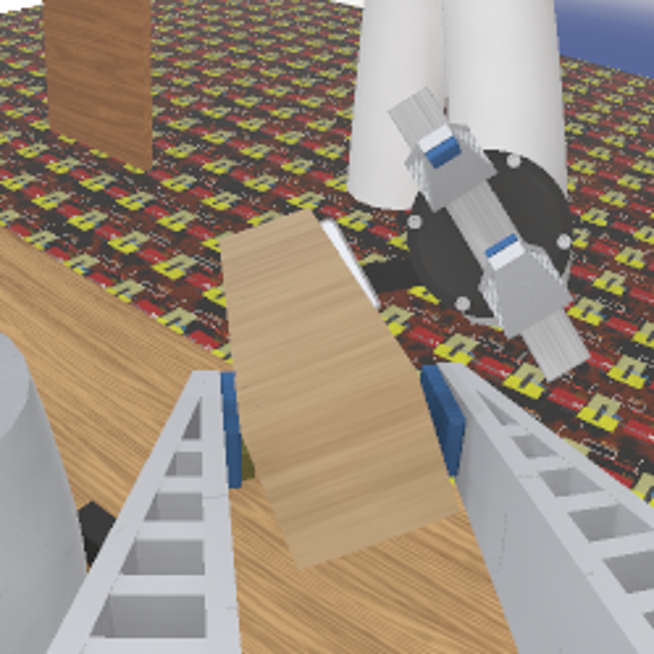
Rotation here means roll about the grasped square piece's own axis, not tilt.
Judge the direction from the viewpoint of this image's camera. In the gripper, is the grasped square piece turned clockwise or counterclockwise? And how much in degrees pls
Counterclockwise, 20°
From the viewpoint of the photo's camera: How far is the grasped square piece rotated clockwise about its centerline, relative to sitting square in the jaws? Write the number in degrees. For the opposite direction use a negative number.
-20
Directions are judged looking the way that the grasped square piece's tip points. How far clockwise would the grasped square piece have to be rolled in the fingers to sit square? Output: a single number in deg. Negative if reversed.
20
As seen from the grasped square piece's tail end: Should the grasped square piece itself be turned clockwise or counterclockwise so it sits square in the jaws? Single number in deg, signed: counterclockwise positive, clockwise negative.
-20
